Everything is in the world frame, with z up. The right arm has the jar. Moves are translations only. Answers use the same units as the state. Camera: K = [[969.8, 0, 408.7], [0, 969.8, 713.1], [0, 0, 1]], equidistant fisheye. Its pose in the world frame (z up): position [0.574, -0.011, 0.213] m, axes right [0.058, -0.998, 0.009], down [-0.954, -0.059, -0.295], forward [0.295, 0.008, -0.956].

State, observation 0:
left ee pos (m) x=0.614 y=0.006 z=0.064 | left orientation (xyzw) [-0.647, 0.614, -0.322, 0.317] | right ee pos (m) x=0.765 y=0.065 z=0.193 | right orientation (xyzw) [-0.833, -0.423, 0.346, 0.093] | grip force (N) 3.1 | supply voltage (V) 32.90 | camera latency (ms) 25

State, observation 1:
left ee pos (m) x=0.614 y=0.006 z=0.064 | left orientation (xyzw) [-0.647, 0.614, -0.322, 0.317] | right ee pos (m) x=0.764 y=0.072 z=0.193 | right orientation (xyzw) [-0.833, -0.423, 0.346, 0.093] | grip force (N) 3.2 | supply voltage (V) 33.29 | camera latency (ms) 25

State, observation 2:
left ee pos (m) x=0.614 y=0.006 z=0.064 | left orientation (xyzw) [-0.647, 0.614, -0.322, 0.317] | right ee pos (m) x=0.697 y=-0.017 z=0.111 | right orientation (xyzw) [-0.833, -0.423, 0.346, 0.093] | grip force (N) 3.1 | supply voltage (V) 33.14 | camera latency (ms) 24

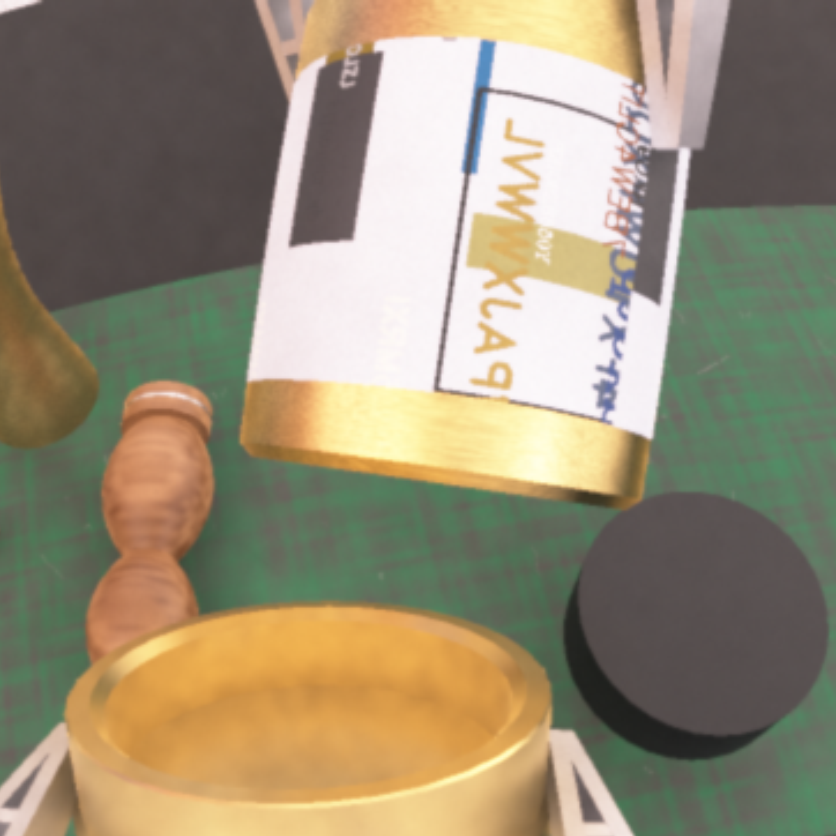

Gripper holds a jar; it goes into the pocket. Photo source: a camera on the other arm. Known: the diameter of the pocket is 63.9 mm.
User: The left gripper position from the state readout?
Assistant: x=0.614 y=0.006 z=0.064
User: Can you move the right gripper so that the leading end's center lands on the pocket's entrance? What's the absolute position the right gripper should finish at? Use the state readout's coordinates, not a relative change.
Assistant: x=0.667 y=0.002 z=0.099
